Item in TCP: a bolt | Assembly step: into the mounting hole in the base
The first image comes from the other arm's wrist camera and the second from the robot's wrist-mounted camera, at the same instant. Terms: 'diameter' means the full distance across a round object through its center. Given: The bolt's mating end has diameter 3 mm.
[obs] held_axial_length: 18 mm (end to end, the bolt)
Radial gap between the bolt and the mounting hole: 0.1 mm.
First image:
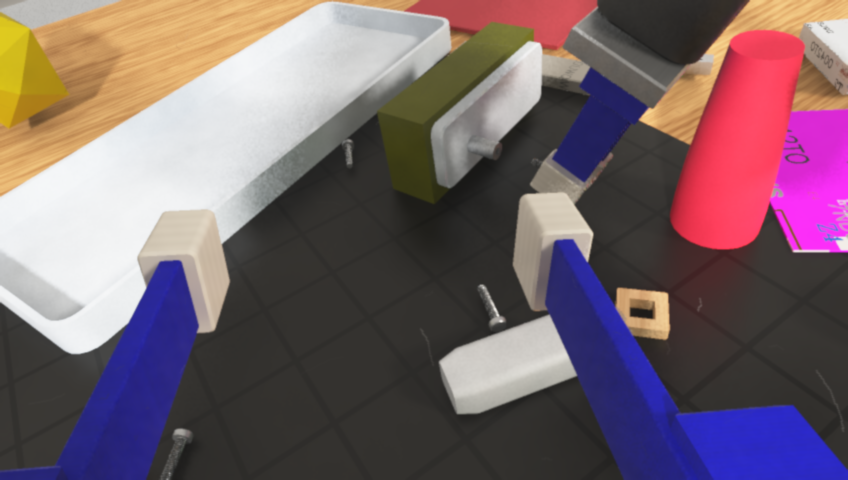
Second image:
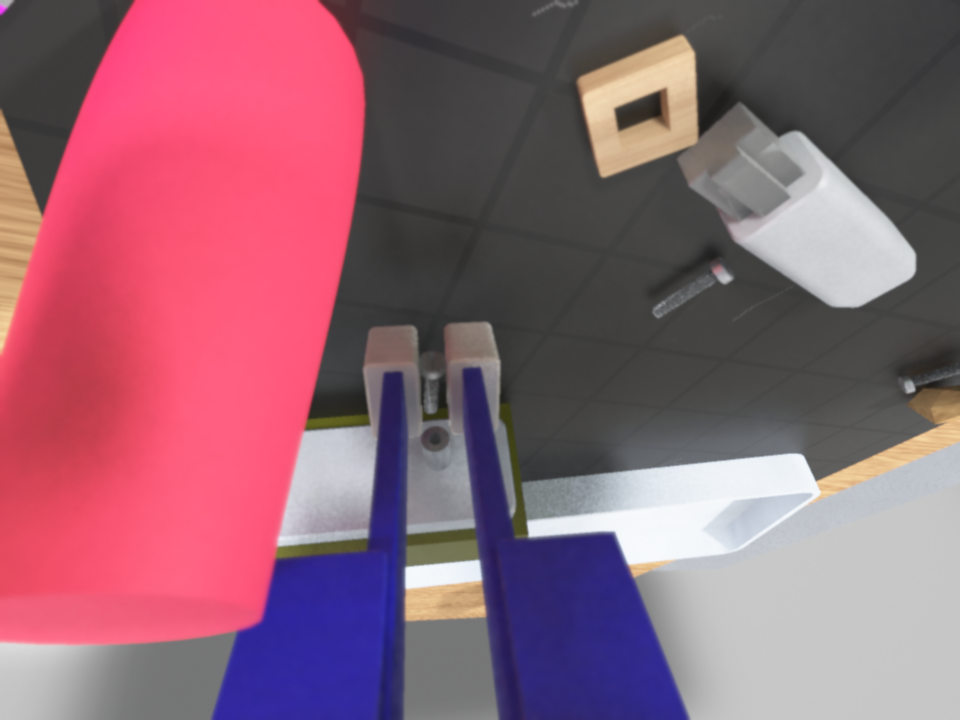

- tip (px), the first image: [533, 161]
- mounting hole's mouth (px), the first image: [497, 151]
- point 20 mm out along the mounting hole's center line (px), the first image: [542, 164]
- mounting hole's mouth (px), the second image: [435, 438]
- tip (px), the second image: [430, 408]
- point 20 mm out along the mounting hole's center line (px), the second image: [429, 398]
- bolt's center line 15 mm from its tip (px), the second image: [432, 369]
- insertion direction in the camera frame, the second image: [-0.01, 0.56, 0.83]
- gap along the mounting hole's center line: 16 mm
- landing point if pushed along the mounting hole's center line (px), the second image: [435, 439]
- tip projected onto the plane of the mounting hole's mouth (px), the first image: [497, 151]
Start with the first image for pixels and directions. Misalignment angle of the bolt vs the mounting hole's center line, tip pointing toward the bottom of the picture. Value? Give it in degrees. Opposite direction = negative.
-5
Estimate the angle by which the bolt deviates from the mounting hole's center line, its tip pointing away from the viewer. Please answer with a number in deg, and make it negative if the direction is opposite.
+3
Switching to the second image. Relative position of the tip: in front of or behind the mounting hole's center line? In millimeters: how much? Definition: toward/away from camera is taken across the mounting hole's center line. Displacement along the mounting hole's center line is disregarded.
0 mm
